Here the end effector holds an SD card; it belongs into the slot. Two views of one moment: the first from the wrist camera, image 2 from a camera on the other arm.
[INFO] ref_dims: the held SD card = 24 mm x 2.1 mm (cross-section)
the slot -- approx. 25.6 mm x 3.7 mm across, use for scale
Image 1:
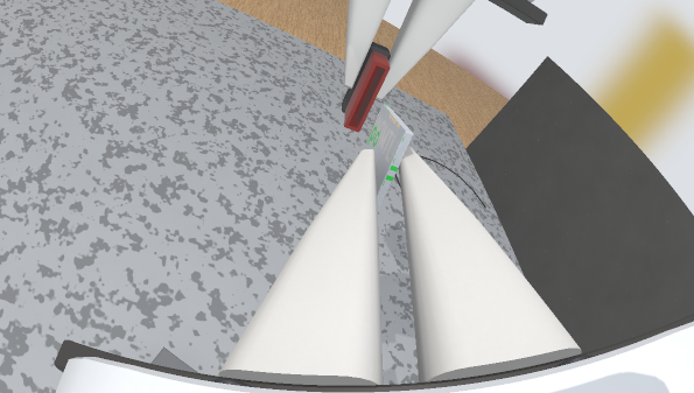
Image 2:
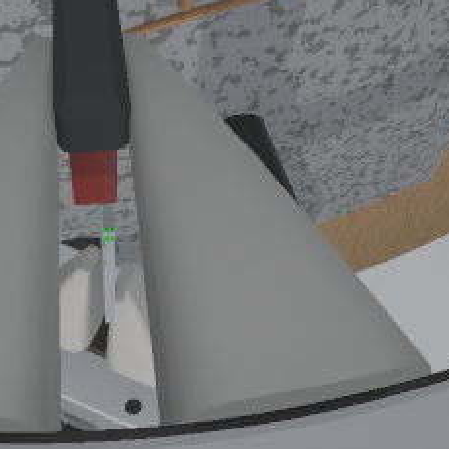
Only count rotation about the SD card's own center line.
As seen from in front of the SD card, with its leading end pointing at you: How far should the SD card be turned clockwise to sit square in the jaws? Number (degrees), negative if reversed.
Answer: 26.7
